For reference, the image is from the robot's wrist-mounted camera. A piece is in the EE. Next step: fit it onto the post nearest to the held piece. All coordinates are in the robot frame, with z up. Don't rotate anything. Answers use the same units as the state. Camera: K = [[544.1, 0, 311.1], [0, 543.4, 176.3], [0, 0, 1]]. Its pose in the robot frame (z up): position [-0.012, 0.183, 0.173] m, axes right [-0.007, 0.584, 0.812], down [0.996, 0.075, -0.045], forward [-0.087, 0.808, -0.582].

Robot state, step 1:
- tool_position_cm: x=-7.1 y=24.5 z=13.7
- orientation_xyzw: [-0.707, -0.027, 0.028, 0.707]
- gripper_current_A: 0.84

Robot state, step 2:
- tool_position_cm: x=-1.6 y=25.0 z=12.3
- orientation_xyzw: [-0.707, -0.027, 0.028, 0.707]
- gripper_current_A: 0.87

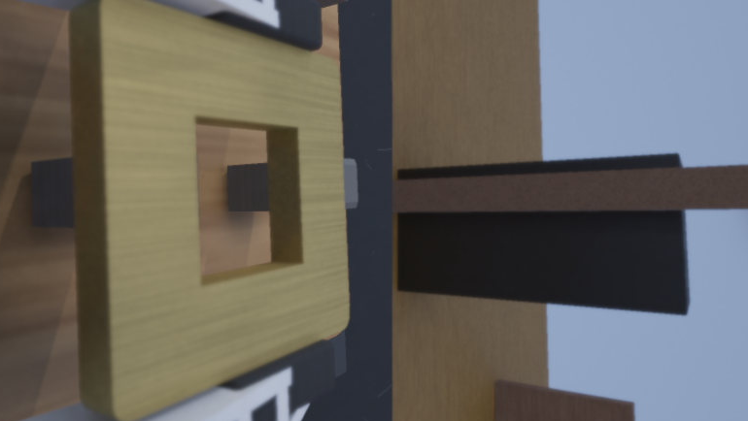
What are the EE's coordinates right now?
x=-1.6 y=25.0 z=12.3
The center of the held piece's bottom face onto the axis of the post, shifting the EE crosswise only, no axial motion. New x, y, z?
x=-1.8 y=24.8 z=12.3
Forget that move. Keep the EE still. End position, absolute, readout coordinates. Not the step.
x=-1.6 y=25.0 z=12.3
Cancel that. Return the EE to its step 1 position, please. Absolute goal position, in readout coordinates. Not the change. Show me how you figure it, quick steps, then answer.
Now at x=-1.6 y=25.0 z=12.3
Move by x=-5.5 y=-0.5 z=1.4
x: -1.6 - 5.5 = -7.1
y: 25.0 - 0.5 = 24.5
z: 12.3 + 1.4 = 13.7
Answer: x=-7.1 y=24.5 z=13.7
